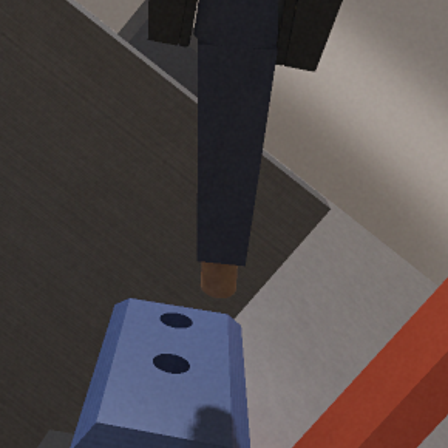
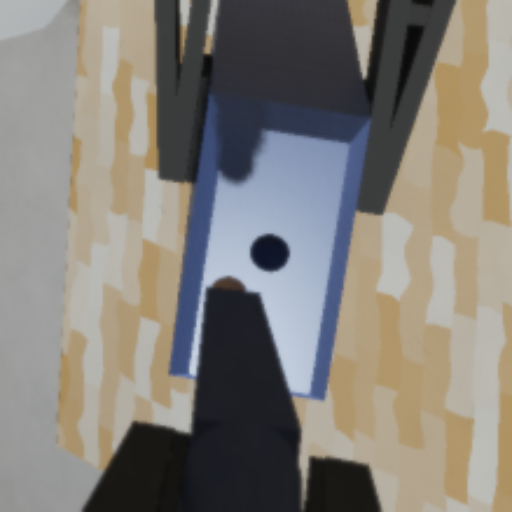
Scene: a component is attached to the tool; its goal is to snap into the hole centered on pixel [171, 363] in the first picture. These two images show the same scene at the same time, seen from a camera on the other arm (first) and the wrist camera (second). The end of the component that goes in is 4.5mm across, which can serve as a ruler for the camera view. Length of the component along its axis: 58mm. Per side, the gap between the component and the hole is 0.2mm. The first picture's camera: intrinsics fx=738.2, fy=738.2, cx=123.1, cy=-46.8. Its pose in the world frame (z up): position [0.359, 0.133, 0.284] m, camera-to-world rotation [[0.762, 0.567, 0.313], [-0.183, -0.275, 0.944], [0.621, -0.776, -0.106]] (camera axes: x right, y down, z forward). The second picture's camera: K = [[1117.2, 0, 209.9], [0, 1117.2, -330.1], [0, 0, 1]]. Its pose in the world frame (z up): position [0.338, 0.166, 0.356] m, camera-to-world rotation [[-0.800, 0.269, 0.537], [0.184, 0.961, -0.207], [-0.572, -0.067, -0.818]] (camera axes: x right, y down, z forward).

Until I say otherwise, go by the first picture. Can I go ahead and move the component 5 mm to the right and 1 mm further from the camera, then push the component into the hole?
No. That move goes the wrong way. Tilt the component's rear end 2° to the right and 10° further from the camera, pivoting on its leading end. Move the component 5 mm to the left and 1 mm further from the camera. Then guide it straight in.

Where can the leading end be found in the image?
(218, 288)

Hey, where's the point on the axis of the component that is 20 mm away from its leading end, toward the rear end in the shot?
(228, 137)

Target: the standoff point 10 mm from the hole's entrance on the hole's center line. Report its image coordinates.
(179, 284)

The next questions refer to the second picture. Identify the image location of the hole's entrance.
(269, 252)

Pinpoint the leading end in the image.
(228, 296)

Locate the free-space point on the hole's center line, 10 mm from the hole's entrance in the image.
(270, 307)

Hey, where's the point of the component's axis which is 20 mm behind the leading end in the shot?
(234, 398)

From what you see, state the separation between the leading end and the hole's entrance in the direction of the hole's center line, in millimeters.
11

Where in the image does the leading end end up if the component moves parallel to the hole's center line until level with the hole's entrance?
(230, 238)

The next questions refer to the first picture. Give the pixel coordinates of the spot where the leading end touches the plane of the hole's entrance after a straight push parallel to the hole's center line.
(209, 374)

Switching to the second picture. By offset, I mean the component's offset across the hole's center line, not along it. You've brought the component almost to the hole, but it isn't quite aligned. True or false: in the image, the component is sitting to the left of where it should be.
True

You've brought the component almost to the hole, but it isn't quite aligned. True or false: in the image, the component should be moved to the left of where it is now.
False

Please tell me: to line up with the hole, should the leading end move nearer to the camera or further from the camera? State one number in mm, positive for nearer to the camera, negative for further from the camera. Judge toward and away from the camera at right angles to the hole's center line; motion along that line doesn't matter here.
-2
